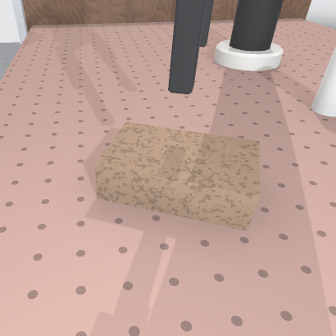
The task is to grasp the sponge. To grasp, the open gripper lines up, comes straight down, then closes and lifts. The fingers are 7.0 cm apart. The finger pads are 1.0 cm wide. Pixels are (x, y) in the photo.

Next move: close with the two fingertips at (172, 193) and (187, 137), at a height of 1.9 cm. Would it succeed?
Yes
